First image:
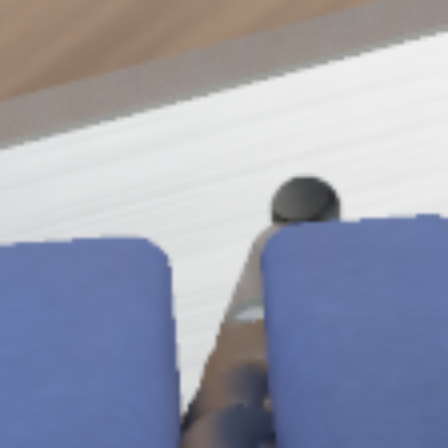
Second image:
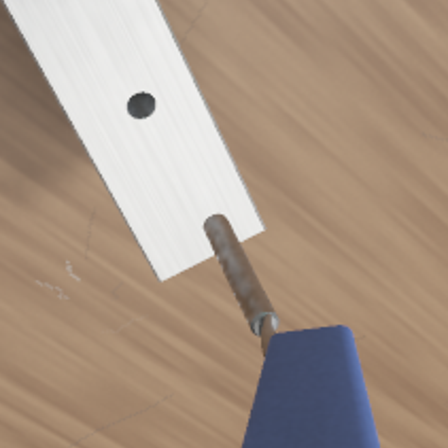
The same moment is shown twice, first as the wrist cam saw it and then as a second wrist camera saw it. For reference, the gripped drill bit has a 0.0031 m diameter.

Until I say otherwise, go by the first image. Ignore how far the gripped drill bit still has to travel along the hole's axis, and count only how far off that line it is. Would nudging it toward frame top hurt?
Yes
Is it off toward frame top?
Yes
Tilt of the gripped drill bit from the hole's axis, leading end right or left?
right
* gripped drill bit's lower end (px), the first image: [285, 258]
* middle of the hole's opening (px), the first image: [305, 211]
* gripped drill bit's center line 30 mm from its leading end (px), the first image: [248, 382]
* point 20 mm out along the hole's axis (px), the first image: [322, 259]
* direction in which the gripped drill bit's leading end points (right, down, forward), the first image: [0.11, -0.06, 0.99]
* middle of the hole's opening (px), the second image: [141, 105]
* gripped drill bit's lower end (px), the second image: [215, 224]
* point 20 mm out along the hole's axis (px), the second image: [177, 185]
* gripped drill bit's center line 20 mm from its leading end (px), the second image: [260, 316]
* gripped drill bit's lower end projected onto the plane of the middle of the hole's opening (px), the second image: [151, 87]
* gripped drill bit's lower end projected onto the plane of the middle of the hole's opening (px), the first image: [265, 180]
